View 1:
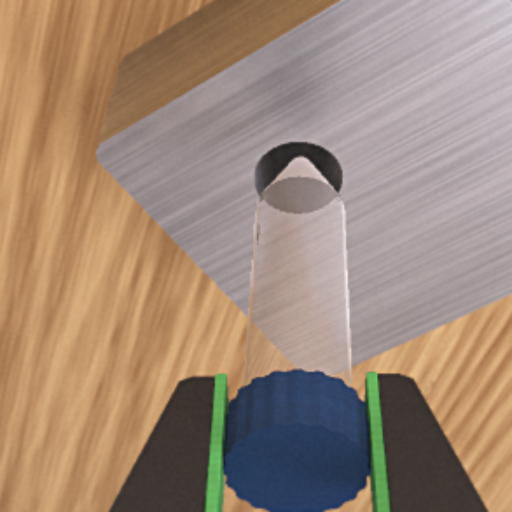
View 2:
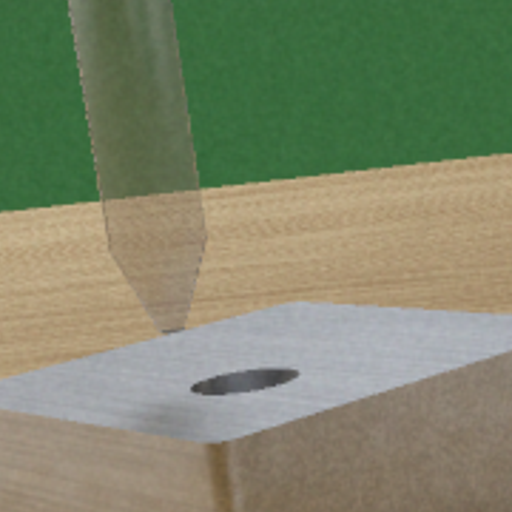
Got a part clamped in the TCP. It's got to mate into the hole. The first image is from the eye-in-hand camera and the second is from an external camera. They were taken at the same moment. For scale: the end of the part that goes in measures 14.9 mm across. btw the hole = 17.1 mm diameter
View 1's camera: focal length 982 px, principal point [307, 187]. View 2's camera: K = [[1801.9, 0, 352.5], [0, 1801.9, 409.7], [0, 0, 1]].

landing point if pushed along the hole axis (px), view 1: [300, 135]
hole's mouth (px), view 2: [244, 381]
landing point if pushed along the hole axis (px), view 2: [181, 390]
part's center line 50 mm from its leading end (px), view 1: [297, 378]
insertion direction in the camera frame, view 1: [-0.02, -0.60, 0.80]
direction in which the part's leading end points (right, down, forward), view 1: [0.00, -0.60, 0.80]
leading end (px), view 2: [172, 331]
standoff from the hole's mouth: 9 mm
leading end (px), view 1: [300, 165]
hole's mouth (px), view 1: [298, 178]
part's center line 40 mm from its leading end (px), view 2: [130, 67]
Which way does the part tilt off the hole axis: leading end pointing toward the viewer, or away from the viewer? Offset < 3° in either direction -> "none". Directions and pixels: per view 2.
none
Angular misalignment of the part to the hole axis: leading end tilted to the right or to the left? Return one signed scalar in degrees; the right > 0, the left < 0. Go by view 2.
0
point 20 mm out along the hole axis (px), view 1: [299, 246]
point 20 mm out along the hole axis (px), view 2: [225, 253]
